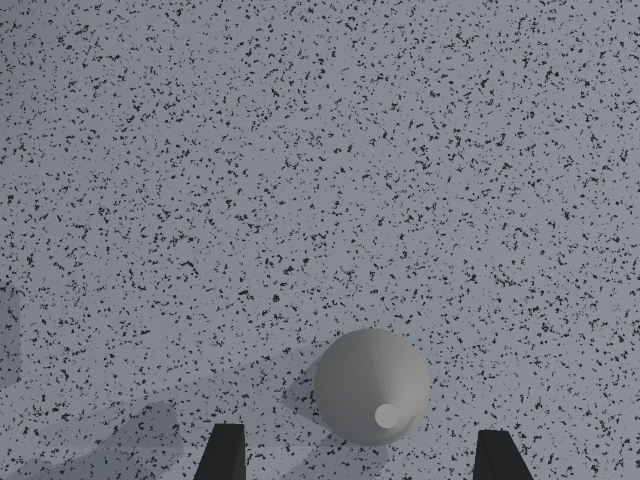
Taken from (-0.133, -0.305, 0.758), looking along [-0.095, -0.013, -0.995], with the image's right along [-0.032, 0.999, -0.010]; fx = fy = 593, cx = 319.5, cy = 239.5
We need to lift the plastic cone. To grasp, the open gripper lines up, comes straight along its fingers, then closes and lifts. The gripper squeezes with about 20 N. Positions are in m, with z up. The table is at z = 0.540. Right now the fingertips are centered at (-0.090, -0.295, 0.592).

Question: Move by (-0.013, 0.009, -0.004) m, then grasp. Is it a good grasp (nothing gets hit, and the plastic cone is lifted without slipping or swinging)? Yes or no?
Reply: Yes

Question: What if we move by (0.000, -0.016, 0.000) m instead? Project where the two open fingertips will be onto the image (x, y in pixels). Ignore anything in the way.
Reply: (185, 452) and (414, 458)

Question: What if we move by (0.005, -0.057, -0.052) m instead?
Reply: (107, 426) and (279, 430)

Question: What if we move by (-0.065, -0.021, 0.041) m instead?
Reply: (132, 188) and (423, 194)

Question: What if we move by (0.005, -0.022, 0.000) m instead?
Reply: (162, 469) and (391, 475)
